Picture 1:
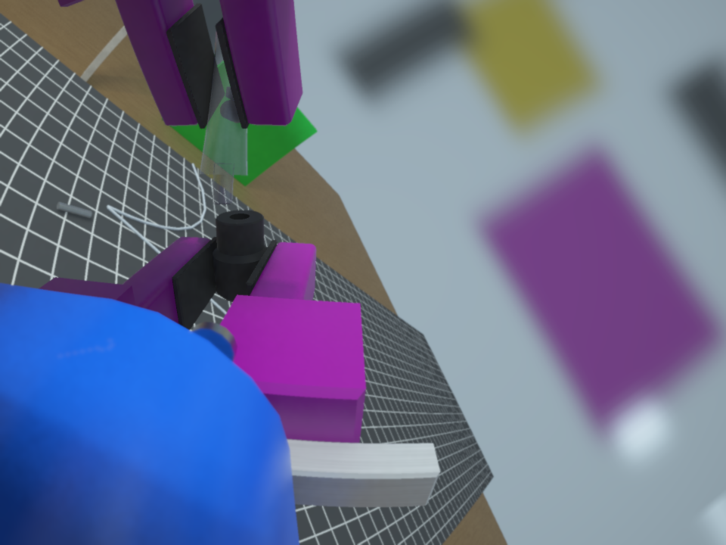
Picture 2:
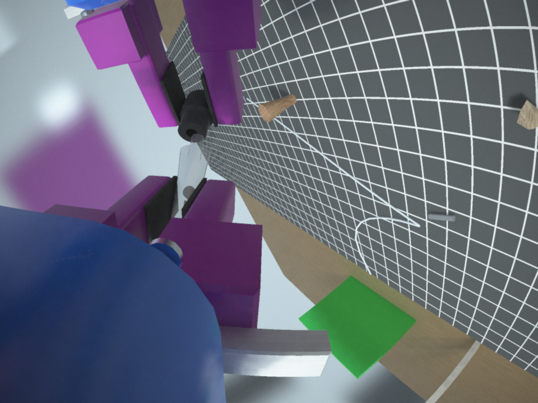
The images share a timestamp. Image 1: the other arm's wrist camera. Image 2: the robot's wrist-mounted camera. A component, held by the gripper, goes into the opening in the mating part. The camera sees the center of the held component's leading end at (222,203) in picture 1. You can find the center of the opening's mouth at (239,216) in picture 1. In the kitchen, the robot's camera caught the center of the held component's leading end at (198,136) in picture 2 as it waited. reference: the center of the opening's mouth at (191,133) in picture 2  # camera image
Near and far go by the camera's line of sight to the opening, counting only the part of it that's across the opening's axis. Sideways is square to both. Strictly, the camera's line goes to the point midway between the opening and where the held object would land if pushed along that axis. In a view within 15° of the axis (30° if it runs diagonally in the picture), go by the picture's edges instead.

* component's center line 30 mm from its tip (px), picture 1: (230,95)
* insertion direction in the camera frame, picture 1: [-0.09, 0.90, 0.42]
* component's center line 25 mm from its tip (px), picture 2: (189,189)
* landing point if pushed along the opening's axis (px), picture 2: (199,130)
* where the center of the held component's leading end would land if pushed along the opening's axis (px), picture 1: (222,217)
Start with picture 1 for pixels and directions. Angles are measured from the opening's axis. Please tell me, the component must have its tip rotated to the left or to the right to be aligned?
To the right.
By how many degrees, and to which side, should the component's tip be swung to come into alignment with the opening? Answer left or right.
4 degrees, right
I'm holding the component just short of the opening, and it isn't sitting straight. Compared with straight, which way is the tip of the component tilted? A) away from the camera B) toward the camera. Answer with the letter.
B
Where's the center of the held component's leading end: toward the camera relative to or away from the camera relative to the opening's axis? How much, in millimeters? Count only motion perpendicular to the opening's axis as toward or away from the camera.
toward, 0.3 mm
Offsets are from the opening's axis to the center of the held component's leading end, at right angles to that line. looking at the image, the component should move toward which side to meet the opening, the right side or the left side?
the right side
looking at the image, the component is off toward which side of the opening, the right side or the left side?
the left side
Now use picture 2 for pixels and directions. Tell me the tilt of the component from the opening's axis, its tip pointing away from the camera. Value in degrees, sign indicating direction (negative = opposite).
-10
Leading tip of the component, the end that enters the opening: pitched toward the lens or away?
Toward the lens
